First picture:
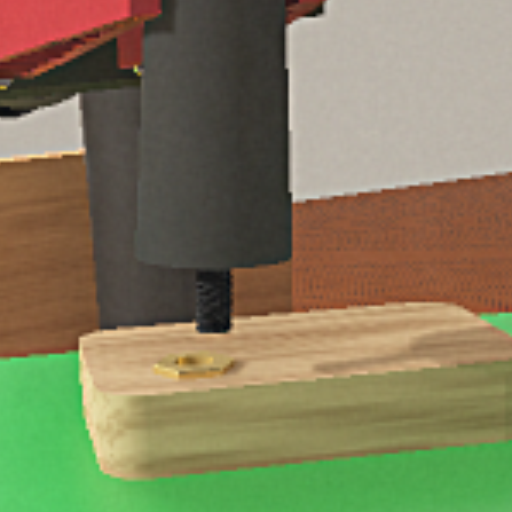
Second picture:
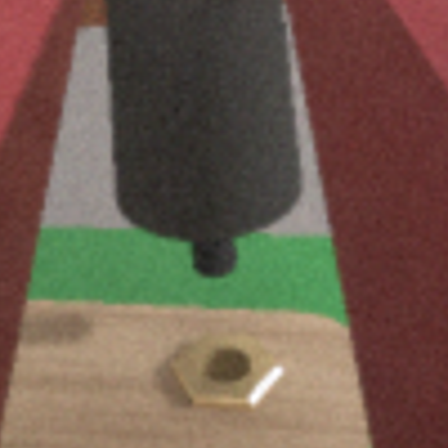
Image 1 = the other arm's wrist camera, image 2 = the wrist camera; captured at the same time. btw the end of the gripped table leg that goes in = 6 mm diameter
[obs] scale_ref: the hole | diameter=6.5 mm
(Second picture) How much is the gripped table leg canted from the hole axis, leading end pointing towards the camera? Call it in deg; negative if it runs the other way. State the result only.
0
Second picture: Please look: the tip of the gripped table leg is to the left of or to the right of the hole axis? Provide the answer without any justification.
Left
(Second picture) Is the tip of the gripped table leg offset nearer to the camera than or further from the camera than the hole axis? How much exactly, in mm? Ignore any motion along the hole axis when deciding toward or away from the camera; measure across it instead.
9.7 mm further
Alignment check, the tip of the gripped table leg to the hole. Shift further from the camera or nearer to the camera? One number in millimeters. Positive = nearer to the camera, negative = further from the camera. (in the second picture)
9.7
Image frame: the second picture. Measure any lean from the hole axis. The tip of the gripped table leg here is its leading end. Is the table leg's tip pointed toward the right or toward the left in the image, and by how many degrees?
Toward the right, 3°
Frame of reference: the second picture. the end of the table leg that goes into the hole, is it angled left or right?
right
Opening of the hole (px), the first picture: (193, 360)
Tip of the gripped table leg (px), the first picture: (214, 330)
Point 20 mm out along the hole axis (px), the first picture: (187, 239)
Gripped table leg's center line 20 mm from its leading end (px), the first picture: (214, 201)
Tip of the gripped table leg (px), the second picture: (215, 265)
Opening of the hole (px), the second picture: (225, 364)
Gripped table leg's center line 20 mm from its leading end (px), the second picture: (203, 127)
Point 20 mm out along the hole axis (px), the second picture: (222, 221)
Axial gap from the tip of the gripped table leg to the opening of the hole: 7.2 mm
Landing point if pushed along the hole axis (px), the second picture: (216, 313)
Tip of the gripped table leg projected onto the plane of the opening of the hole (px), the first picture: (216, 374)
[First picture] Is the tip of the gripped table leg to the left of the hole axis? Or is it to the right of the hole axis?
Right
